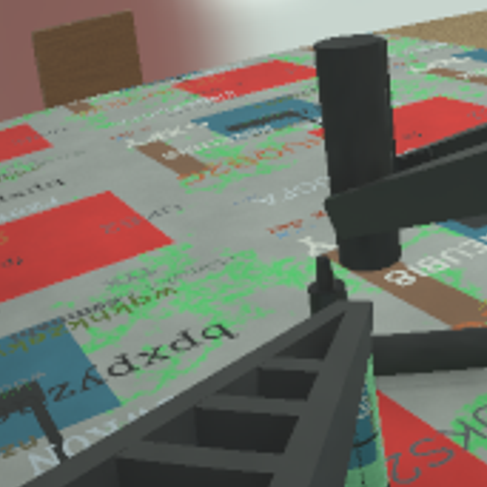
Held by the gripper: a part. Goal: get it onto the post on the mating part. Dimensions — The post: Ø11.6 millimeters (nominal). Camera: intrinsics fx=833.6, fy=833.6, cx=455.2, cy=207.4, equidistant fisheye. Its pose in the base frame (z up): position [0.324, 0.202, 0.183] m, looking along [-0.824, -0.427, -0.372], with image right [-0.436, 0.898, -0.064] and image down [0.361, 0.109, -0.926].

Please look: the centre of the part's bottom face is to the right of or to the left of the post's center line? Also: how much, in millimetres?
right, 12.7 mm

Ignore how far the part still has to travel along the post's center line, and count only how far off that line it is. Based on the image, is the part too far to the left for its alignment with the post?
No

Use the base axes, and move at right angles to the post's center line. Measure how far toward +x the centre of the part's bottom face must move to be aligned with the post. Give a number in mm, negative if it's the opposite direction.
+1.7

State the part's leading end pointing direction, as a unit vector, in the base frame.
[-0.01, -0.01, -1.00]
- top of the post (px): (322, 257)
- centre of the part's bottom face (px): (370, 258)
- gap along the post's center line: 1.2 mm
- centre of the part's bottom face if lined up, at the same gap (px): (321, 253)
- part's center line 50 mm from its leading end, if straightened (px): (350, 71)
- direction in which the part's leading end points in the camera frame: [0.06, 0.92, 0.38]
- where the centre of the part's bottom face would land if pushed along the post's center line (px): (370, 262)

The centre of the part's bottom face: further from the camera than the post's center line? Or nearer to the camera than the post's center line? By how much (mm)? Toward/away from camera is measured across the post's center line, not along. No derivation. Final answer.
nearer, 7.1 mm

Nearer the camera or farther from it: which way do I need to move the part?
Farther from it.

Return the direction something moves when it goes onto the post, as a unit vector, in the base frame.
[0.00, 0.00, -1.00]
